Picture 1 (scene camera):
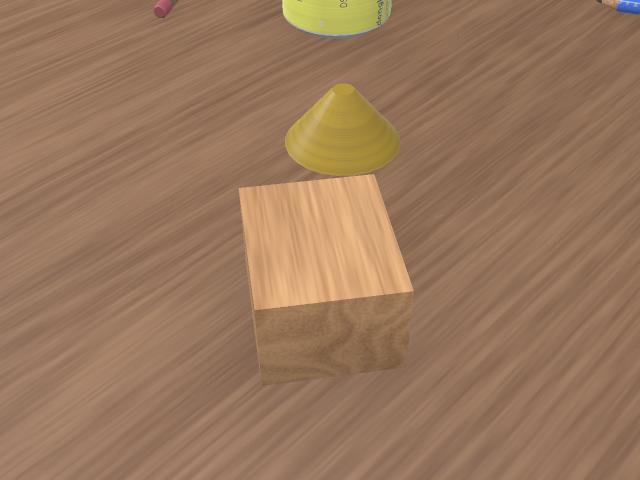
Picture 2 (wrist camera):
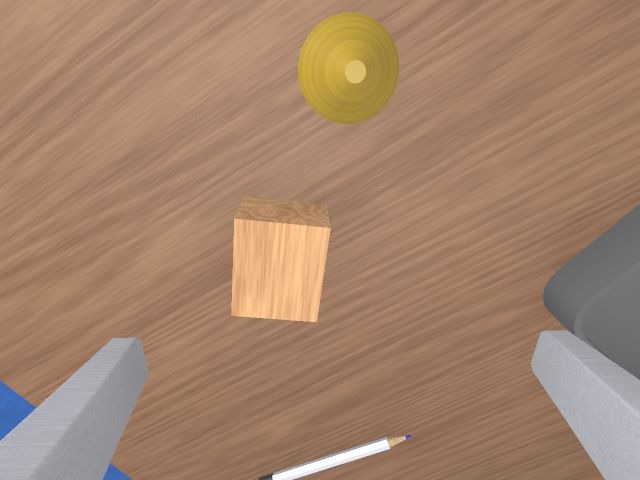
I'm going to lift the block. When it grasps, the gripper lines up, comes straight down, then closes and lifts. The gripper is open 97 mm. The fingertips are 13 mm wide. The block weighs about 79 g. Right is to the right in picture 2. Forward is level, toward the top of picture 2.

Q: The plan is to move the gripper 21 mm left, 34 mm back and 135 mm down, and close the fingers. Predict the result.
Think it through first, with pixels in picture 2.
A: Open fingertips: (206, 244) and (365, 243)
Their height above the table: 21 mm
Way in: clear.
The fingers overlap it by 18 mm from their tips.
Width at the pads: 53 mm
Once gripped, the pads press on it about 5° from head-on.
Weight: about 79 g
Center of mass: (280, 258), 11 mm horizontally from the middle of where it's gripped
The pads can hold that.
Answer: It's held firmly, and lifts cleanly.
